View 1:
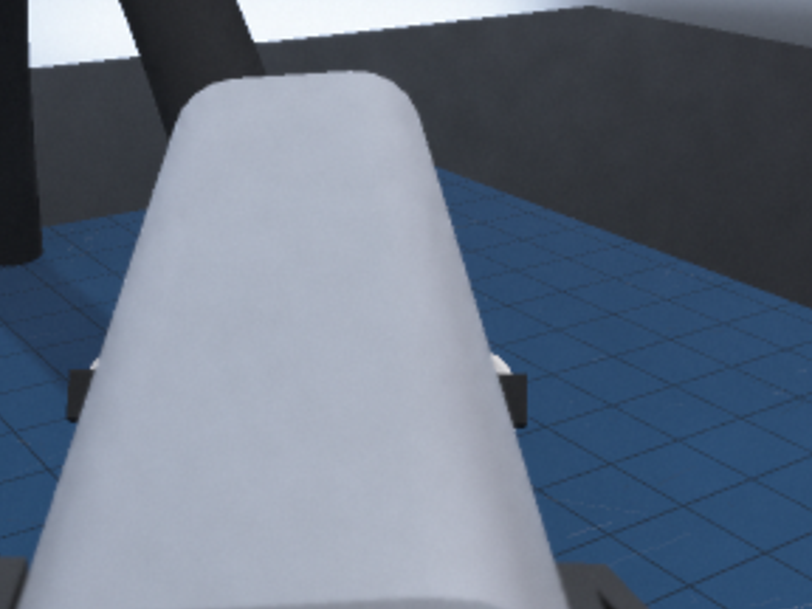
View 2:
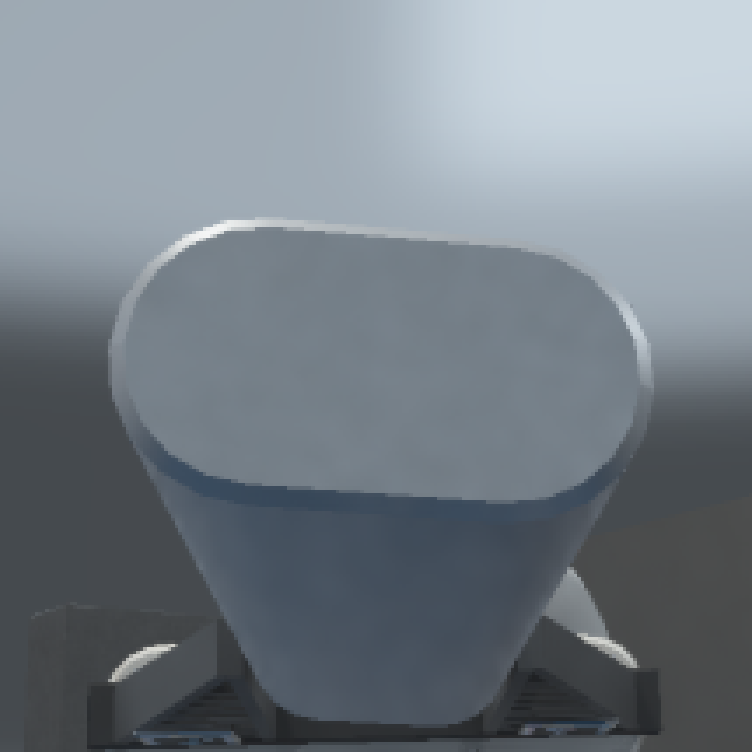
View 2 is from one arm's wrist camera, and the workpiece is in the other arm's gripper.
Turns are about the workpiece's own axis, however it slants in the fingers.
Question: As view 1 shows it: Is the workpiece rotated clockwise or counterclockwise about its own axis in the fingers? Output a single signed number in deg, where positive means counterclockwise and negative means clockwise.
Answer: 5
